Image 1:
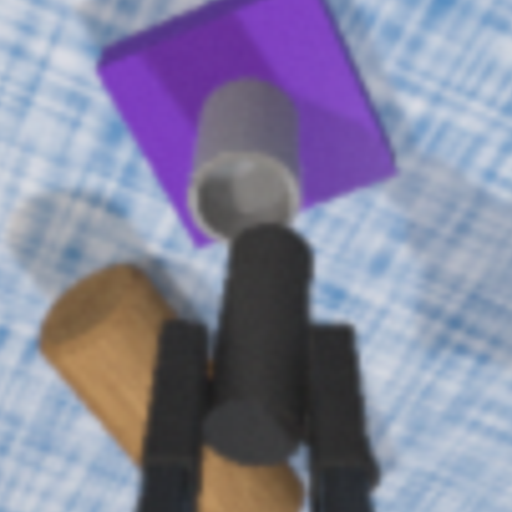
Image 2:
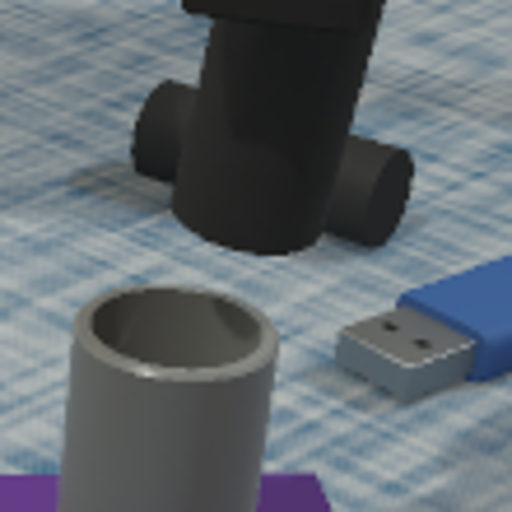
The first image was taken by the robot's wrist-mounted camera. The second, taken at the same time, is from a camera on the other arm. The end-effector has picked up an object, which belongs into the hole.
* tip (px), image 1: x=271, y=256
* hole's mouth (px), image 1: x=244, y=202
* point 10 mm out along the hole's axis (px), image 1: x=241, y=235
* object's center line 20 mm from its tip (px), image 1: x=261, y=347
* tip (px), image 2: x=246, y=215
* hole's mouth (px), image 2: x=176, y=327
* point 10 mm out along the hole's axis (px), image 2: x=188, y=226
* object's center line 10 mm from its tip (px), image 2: x=271, y=114
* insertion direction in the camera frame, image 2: [-0.04, 0.83, 0.56]
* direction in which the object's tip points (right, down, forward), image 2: [-0.13, 0.77, 0.62]
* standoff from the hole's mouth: 9.9 mm
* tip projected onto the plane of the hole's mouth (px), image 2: x=233, y=314
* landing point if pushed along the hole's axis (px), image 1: x=272, y=223
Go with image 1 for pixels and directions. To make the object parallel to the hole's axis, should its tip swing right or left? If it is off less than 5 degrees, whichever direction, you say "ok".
ok
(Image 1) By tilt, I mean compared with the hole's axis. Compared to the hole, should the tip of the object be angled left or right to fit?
Left.
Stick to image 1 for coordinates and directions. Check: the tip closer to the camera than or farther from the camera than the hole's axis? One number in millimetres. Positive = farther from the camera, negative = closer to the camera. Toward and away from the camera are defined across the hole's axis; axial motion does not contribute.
3.9
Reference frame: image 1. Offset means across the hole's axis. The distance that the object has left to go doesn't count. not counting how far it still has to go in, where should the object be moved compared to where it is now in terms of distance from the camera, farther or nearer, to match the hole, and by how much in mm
nearer, 3.9 mm
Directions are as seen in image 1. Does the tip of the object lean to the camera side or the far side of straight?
It leans to the camera side, by 7°.
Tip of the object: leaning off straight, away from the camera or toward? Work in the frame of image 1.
Toward
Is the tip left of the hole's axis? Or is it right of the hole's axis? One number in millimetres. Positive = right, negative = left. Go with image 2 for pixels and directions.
4.9
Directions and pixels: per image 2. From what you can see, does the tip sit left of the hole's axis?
no
